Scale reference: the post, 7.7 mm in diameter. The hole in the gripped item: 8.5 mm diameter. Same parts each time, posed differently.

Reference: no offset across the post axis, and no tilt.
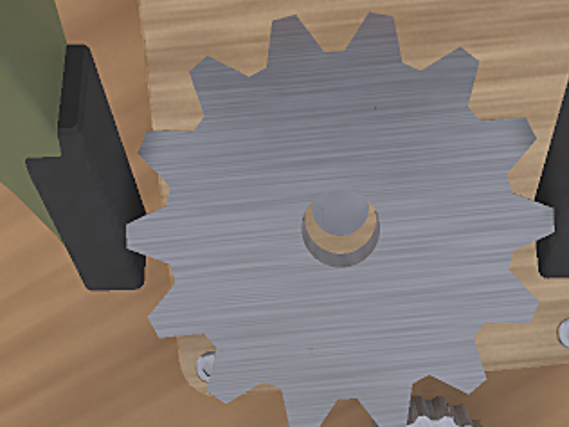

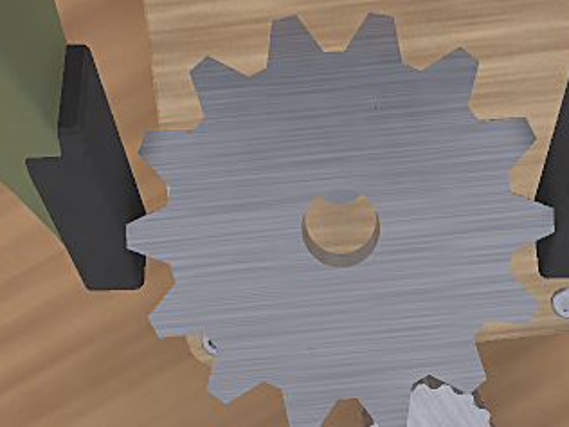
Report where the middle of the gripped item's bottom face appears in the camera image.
(340, 218)

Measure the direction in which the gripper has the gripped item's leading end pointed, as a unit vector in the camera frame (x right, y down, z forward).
[-0.02, -0.13, 0.99]

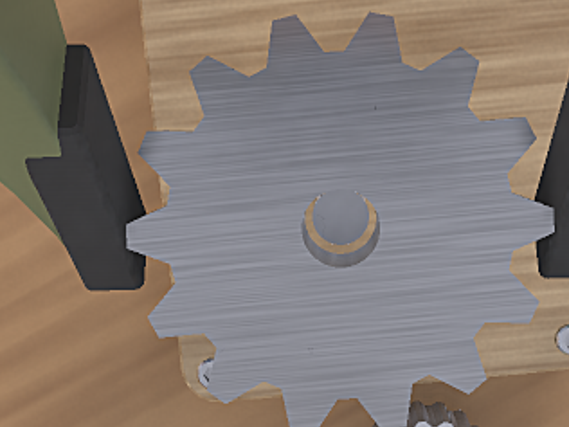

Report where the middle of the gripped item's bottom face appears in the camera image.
(340, 218)

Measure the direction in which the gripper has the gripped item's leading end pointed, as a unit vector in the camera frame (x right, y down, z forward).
[-0.02, -0.13, 0.99]

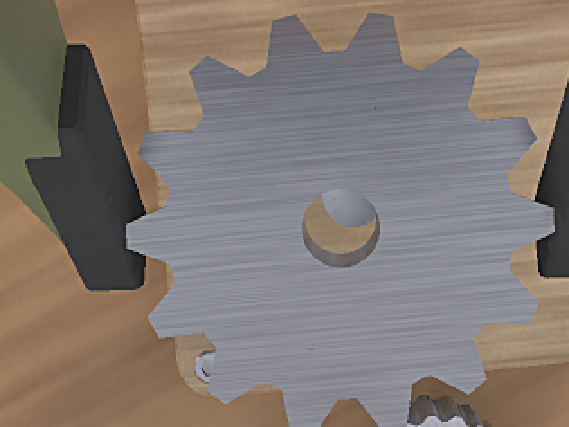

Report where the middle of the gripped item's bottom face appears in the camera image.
(340, 218)

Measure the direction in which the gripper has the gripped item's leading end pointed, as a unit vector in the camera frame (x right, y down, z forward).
[-0.02, -0.13, 0.99]

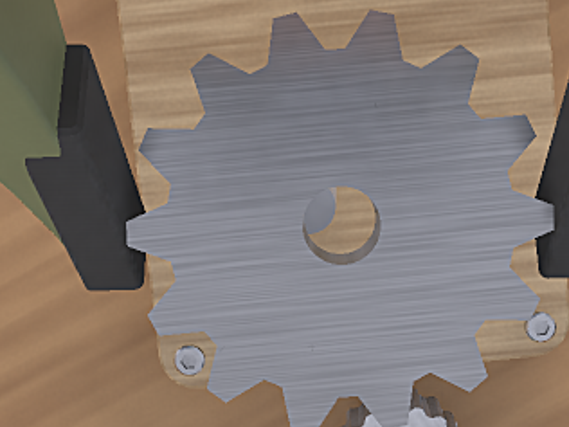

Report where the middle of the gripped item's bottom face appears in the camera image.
(339, 218)

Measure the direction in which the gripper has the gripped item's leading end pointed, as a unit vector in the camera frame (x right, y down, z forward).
[-0.03, -0.10, 0.99]

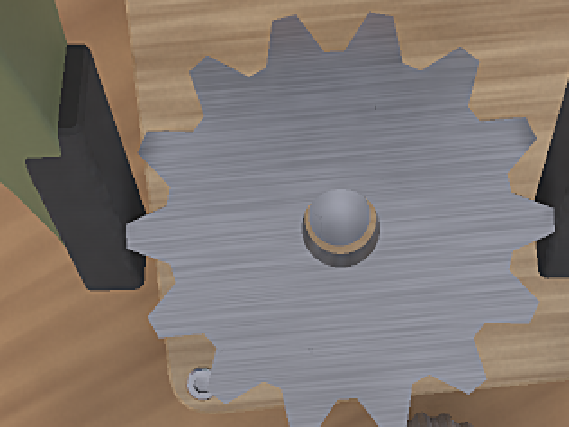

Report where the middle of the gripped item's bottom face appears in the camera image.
(340, 218)

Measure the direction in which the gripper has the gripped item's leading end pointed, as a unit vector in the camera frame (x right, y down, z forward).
[-0.02, -0.13, 0.99]

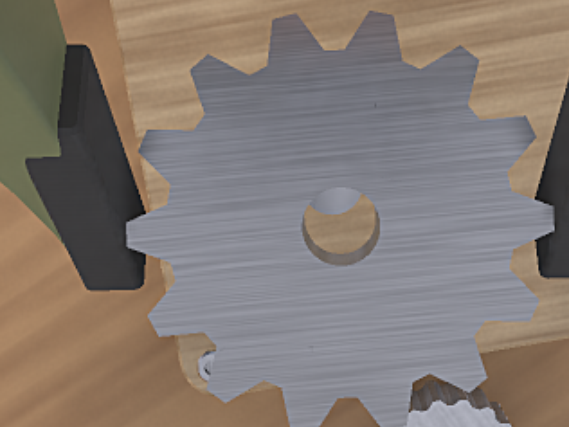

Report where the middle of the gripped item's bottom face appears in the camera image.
(340, 218)

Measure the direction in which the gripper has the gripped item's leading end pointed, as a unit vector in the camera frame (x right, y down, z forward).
[-0.03, -0.11, 0.99]

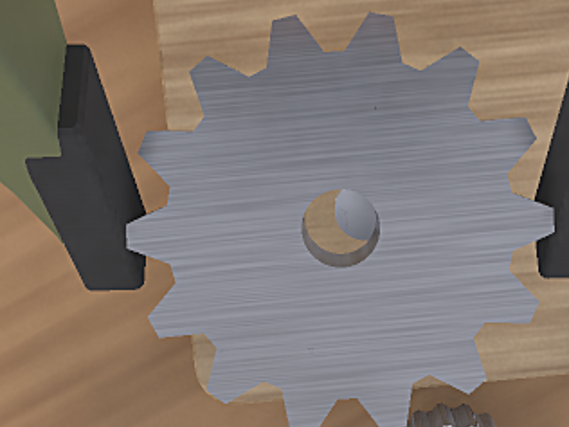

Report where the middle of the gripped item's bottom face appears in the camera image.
(340, 218)

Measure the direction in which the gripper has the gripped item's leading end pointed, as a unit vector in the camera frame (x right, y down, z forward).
[-0.02, -0.13, 0.99]
